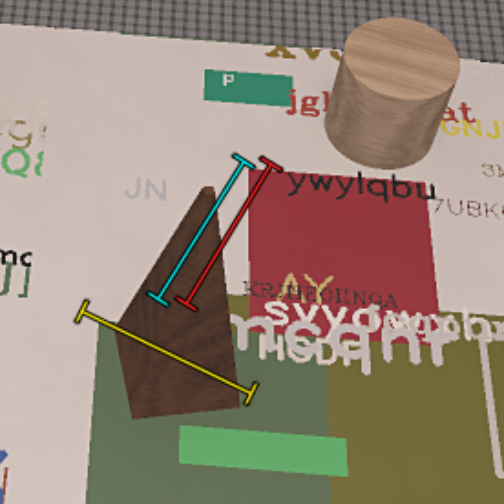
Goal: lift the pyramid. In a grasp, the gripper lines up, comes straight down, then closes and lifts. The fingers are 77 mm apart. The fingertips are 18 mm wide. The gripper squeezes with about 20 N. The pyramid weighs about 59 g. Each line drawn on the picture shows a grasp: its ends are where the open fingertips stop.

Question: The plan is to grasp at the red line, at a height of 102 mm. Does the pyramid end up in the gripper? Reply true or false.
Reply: false
